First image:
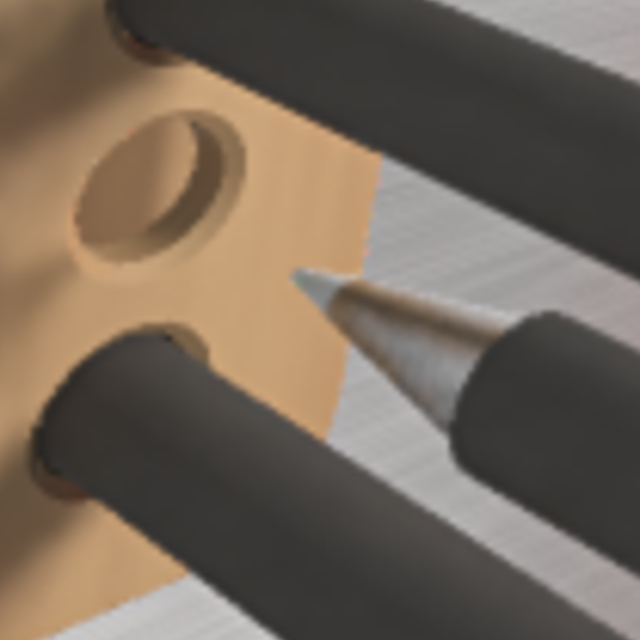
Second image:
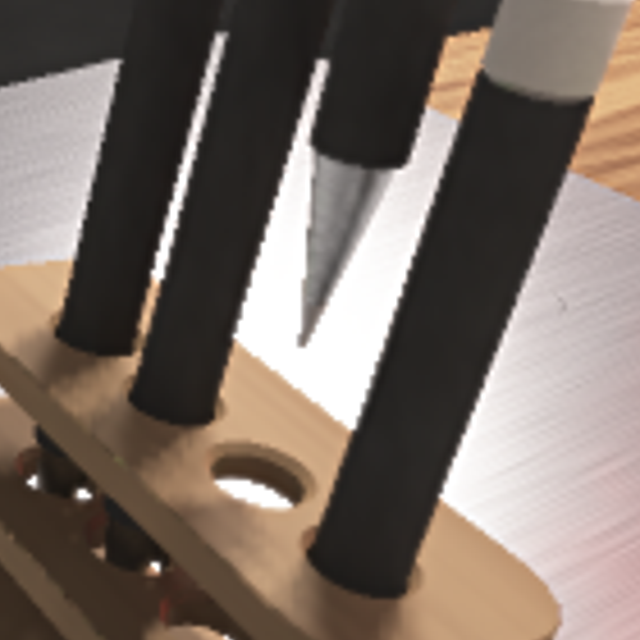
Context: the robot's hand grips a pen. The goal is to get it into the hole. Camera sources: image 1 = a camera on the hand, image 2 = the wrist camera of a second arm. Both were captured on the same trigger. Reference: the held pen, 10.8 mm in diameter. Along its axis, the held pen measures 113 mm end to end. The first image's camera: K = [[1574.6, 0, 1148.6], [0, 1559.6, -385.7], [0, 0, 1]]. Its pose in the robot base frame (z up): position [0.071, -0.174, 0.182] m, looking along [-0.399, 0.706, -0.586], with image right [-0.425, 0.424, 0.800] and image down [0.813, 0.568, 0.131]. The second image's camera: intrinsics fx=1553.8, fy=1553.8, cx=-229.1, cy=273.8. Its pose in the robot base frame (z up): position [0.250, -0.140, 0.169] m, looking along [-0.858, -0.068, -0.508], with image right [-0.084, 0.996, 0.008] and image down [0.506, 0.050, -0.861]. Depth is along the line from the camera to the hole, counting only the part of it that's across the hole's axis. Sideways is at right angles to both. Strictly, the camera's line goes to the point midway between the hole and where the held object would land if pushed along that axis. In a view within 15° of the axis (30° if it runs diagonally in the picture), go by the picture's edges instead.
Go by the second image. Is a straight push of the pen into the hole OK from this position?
Yes. It's lined up and straight, so guide it straight in.
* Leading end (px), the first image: (297, 274)
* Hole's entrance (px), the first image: (160, 195)
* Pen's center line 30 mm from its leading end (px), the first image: (570, 421)
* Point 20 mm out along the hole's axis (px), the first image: (311, 282)
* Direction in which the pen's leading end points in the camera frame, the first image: [-0.86, -0.11, 0.49]
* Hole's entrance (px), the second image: (260, 473)
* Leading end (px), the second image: (301, 347)
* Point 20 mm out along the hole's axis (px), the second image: (304, 333)
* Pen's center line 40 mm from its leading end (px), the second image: (395, 21)
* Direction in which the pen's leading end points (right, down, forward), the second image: [-0.10, 0.89, 0.45]
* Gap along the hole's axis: 18.1 mm
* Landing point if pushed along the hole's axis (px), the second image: (261, 473)
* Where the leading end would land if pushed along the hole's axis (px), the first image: (161, 196)
